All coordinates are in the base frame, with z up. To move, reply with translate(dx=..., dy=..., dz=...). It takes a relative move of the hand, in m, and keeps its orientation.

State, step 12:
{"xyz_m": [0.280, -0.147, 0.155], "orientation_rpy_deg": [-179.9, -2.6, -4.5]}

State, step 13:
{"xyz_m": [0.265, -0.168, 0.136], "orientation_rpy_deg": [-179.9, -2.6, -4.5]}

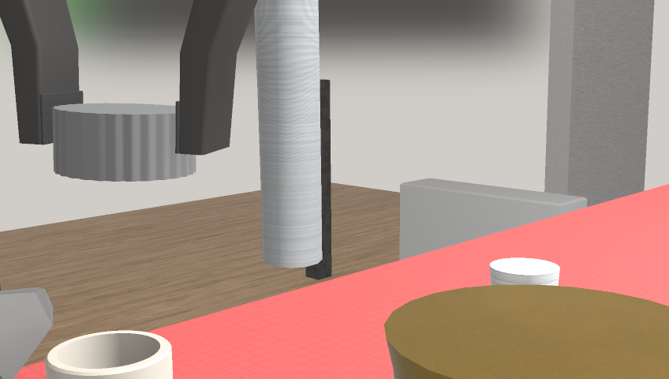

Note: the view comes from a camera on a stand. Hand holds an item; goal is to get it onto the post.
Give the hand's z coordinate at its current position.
0.136 m
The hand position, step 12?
[0.280, -0.147, 0.155]
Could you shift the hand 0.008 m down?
translate(dx=0.000, dy=0.000, dz=-0.008)
